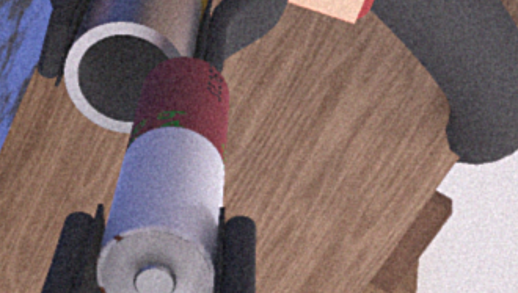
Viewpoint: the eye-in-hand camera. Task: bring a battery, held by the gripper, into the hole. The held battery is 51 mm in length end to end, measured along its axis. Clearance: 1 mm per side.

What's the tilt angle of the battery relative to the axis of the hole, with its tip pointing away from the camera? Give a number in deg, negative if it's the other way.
3

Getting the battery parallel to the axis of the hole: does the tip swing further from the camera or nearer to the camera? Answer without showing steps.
Nearer

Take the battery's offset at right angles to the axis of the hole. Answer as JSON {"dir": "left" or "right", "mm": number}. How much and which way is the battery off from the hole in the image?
{"dir": "right", "mm": 10.0}

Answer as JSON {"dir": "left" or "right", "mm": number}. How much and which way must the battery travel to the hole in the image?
{"dir": "left", "mm": 10.0}
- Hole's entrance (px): (126, 79)
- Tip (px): (185, 96)
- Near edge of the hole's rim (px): (135, 35)
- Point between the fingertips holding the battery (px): (162, 251)
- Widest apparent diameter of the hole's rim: 99 px
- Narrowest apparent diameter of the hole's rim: 86 px
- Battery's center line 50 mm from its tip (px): (155, 277)
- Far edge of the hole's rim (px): (117, 120)
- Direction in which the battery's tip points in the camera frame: [0.03, -0.49, 0.87]
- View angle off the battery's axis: 26°
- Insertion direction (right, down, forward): [0.05, -0.53, 0.84]
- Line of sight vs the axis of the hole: 29°

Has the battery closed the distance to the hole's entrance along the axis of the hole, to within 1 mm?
No
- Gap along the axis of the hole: 4.3 mm
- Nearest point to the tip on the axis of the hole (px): (122, 91)
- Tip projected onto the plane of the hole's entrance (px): (187, 84)
